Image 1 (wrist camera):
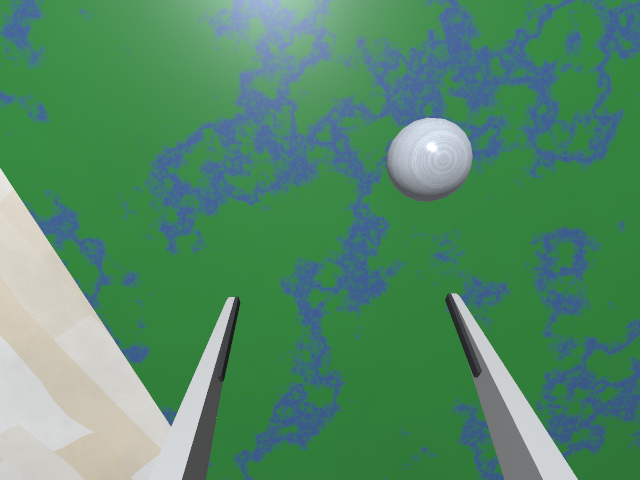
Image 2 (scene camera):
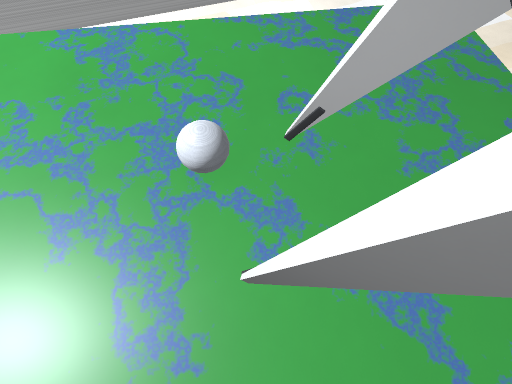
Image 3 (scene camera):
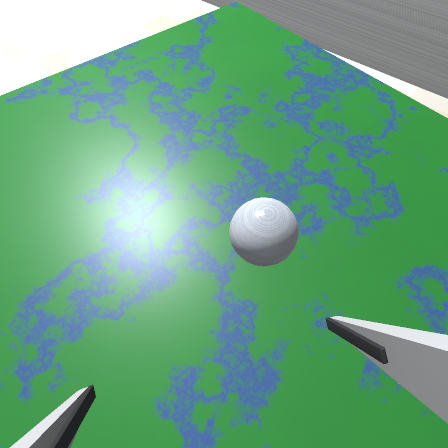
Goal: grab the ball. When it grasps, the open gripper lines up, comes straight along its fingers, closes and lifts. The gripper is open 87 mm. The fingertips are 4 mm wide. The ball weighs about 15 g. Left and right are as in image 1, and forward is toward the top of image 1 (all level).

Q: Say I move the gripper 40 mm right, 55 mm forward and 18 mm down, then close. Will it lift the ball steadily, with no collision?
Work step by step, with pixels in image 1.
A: Open fingertips: (333, 166) and (529, 163)
Their height above the table: 21 mm
Way in: clear.
The fingers overlap it by 15 mm from their tips.
Width at the pads: 34 mm
Once gripped, the pads press on it about 10° from head-on.
Weight: about 15 g
Center of mass: (427, 160)
The pads can hold that.
Answer: Yes
